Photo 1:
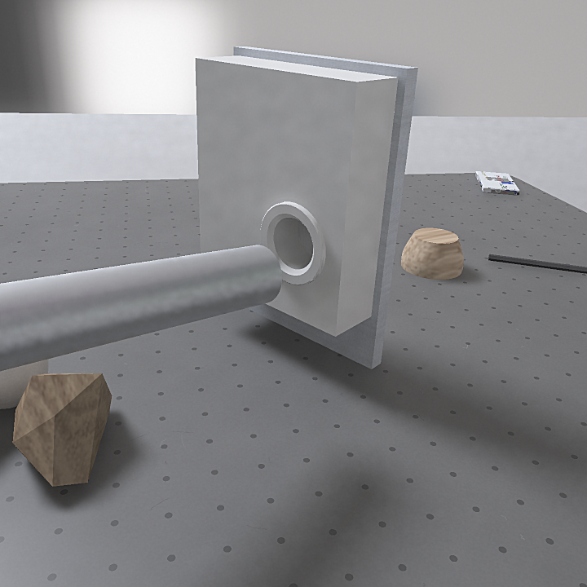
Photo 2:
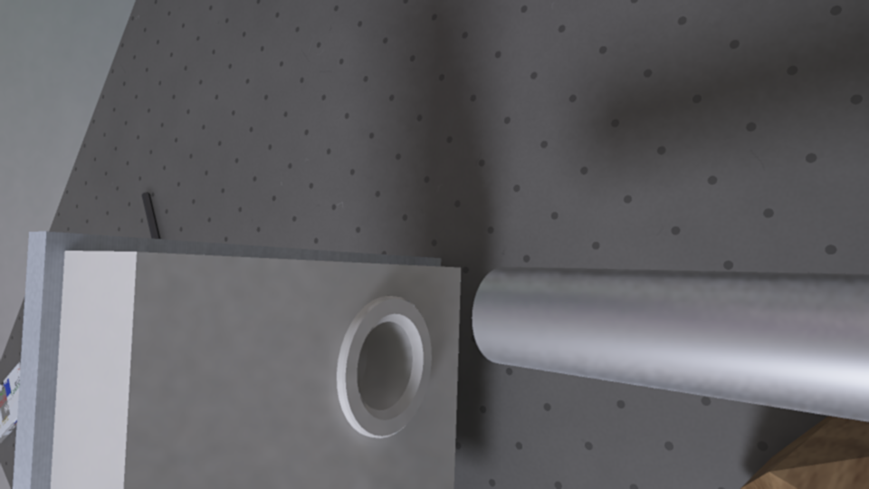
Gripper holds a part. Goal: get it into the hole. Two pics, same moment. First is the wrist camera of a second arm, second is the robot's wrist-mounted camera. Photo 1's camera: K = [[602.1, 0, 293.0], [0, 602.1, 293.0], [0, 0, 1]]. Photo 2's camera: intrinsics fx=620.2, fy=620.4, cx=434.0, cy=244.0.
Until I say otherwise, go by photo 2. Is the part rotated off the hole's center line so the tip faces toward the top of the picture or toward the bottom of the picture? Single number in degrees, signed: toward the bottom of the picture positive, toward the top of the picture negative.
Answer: -1
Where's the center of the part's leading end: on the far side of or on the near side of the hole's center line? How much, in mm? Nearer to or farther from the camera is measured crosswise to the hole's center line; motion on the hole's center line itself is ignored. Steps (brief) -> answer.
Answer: Photo 2: tip at (503, 314), hole at (392, 366)
Photo 1: tip at (260, 274), hole at (289, 244)
Let g be the gap along the axis, d the offset away from photo 2's camera, and s the offset downward in photo 2
s ≈ -11.6 mm
In photo 2 it looks 17.6 mm out along the axis: 0.79 g + 0.62 d + 0.04 s = 17.6
In photo 1 it looks 4.9 mm across the axis (down is positive): 0.78 d - 0.62 s = 4.9
Solving: g = 25.2 mm, d = -2.9 mm
Final answer: 2.9 mm to the near side
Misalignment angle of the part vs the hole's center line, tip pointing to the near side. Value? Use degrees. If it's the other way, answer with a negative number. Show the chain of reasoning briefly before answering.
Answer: If it were straight, the part would be seen about 61° from end-on
It's seen about 53° from end-on
Its back end leans 61 - 53 = 8° to the near side, so its tip points to the far side
Final answer: -8
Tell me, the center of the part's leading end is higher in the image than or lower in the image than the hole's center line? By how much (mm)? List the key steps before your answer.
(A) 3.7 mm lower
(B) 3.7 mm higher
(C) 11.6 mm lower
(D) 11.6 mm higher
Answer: Tip at (503, 314), hole at (392, 366)
Gap along the axis ≈ 25.2 mm
Pushed straight in, it lands at (390, 306)
Its miss has a component of 59.7 px toward the top of the picture
Scale that way ≈ 5.15 px/mm
Offset = 59.7 / 5.15 = 11.6 mm
Final answer: D
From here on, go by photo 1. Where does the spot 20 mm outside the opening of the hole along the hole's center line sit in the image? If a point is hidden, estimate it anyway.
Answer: (244, 261)
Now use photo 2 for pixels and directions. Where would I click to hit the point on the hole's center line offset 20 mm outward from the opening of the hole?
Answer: (479, 379)
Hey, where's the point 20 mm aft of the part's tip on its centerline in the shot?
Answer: (609, 324)
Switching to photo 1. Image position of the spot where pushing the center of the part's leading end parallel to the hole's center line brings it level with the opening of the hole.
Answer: (317, 251)
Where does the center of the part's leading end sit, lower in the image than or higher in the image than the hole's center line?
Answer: lower
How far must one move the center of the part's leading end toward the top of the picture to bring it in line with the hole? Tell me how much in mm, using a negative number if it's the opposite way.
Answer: +5.1
